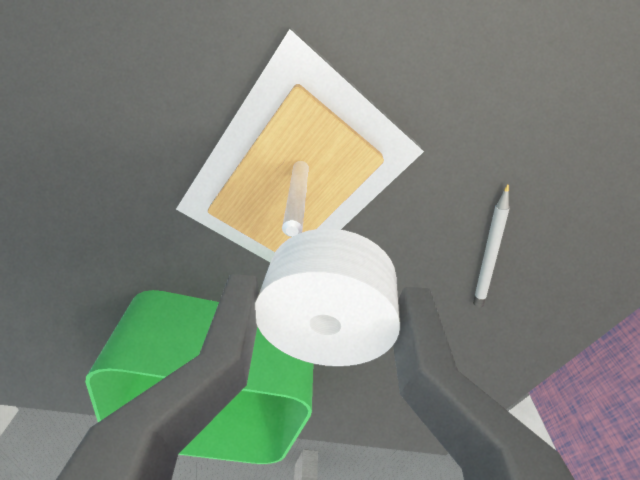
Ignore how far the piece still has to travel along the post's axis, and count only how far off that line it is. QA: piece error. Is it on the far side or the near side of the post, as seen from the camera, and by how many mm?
Near side, 1.1 mm

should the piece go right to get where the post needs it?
no

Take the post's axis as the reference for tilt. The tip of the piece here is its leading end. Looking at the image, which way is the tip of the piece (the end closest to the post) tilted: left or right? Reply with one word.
right

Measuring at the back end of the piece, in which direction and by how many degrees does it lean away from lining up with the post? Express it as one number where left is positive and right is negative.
+6°
